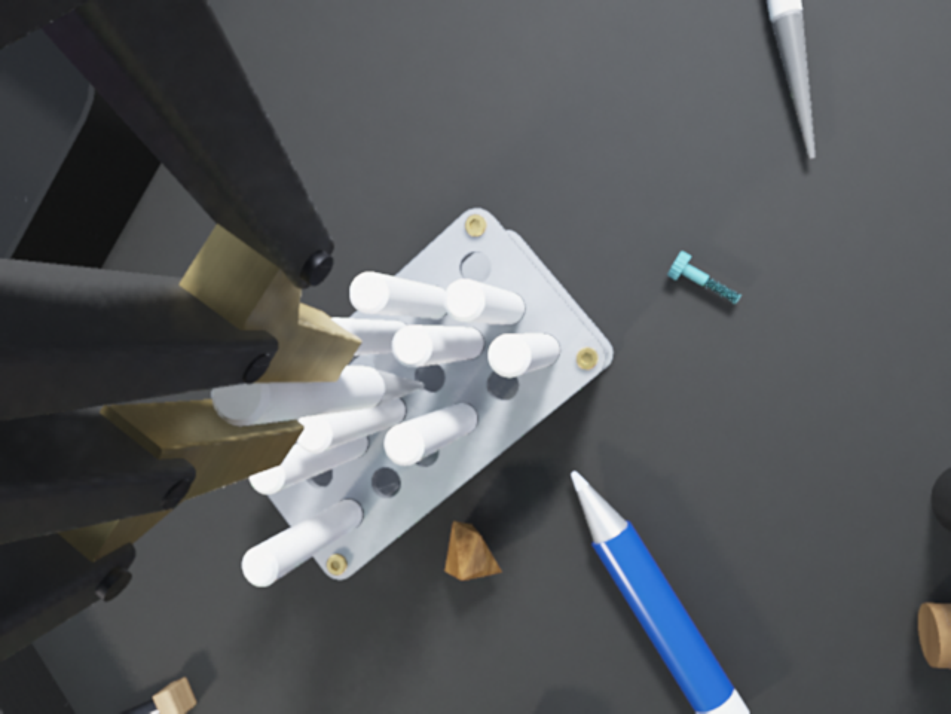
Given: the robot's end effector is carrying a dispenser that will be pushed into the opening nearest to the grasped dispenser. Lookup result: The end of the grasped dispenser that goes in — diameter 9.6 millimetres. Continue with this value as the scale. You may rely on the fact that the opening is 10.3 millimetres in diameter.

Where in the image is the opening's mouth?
[429, 377]
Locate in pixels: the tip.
[420, 385]
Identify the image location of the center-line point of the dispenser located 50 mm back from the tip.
[362, 388]
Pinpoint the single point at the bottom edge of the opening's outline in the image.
[433, 393]
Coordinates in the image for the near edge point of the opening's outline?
[445, 374]
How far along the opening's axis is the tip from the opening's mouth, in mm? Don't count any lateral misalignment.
17 mm
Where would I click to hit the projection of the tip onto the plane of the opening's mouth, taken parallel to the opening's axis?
[436, 382]
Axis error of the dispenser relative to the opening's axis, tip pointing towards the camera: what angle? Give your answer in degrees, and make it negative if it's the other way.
-3
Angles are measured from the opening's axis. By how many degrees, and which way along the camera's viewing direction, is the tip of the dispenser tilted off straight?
3° away from the camera
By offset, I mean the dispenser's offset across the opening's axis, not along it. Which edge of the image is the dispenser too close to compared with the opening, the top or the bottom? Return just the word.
bottom
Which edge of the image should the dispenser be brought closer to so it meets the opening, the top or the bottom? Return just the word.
top
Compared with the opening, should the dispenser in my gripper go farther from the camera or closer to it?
It should go farther from the camera.
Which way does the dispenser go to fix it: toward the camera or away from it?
Away from the camera, 2 mm.
